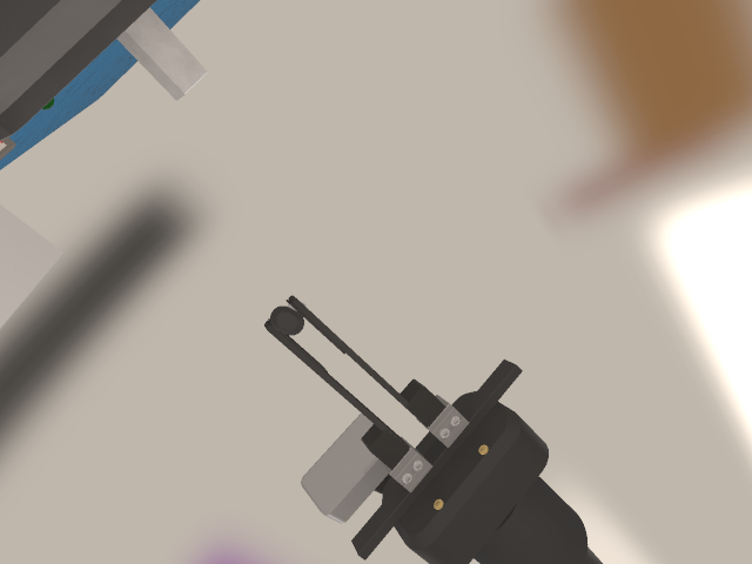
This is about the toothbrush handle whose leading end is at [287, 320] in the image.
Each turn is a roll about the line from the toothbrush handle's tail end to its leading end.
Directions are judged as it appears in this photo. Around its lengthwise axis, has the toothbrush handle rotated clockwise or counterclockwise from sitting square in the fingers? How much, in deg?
16 degrees counterclockwise

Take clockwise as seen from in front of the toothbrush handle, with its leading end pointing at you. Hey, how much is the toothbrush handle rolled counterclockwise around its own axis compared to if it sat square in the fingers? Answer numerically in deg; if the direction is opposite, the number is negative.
16

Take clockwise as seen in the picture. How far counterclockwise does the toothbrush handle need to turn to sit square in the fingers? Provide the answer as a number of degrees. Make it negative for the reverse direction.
-16

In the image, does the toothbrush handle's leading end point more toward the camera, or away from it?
Toward
